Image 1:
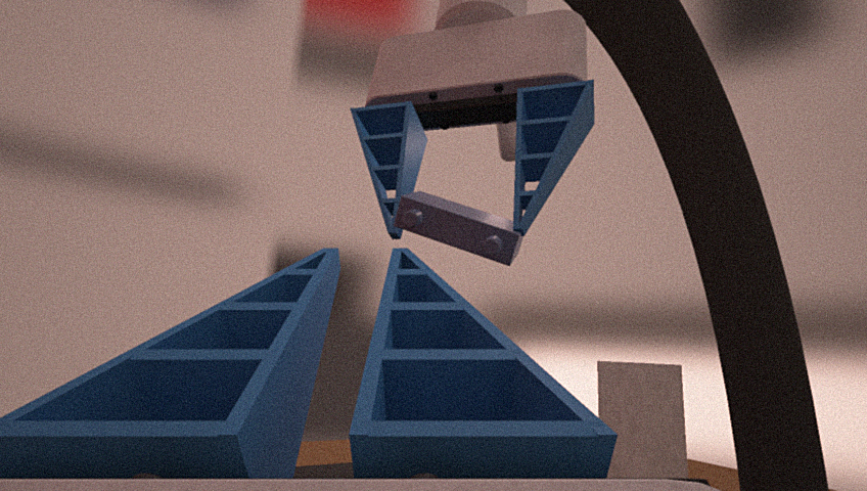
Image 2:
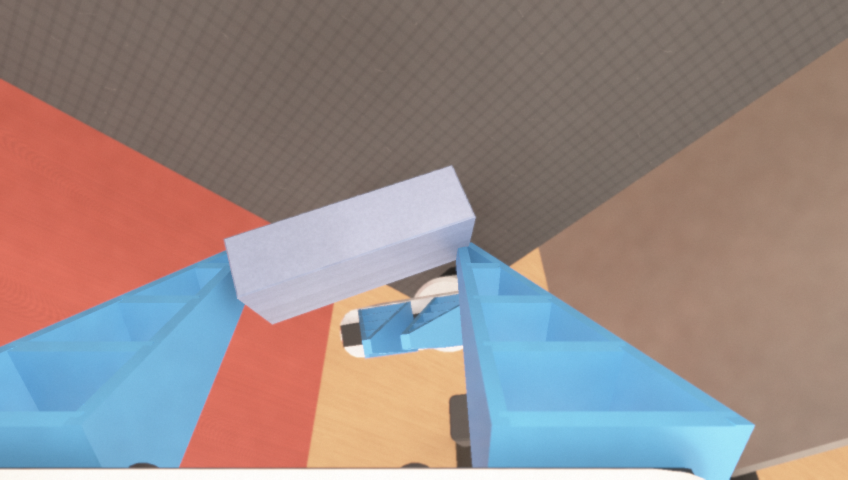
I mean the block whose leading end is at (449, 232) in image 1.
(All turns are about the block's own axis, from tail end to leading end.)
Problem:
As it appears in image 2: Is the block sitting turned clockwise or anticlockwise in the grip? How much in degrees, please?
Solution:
20° anticlockwise
